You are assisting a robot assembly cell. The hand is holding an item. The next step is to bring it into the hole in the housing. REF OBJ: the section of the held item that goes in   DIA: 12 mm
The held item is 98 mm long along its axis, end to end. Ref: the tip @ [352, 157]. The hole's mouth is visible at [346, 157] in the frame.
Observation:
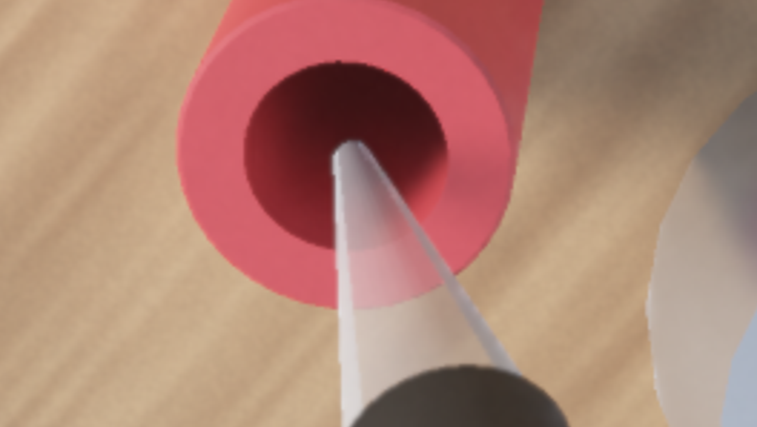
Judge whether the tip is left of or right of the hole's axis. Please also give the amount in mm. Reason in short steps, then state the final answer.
Tip at [352, 157], hole at [346, 157]
Gap along the axis ≈ 0.5 mm
Pushed straight in, it lands at [352, 155]
Its miss has a component of 5.8 px right
Scale that way ≈ 14.99 px/mm
Offset = 5.8 / 14.99 = 0.4 mm
=> 0.4 mm right
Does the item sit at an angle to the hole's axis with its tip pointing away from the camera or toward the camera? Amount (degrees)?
1° toward
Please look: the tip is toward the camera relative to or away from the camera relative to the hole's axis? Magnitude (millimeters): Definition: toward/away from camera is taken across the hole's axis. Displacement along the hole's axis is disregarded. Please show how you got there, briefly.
Tip at [352, 157], hole at [346, 157]
Gap along the axis ≈ 0.5 mm
Pushed straight in, it lands at [352, 155]
Its miss has a component of 3.9 px toward the camera
Scale that way ≈ 13.78 px/mm
Offset = 3.9 / 13.78 = 0.3 mm
=> 0.3 mm toward
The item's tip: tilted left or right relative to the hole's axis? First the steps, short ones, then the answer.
Tip at [352, 157]
30 mm back along its center line: [422, 372]
If it were straight, that would be at [296, 336]
The difference has a component of 131.7 px right
At about 17.32 px/mm, that's 131.7 / 17.32 = 7.6 mm
Its back end leans asin(7.6 / 30) = 15° that way, so its tip points left
=> left
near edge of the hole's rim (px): [375, 65]
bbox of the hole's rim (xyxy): [243, 61, 448, 251]
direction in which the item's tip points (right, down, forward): [-0.30, -0.41, 0.86]
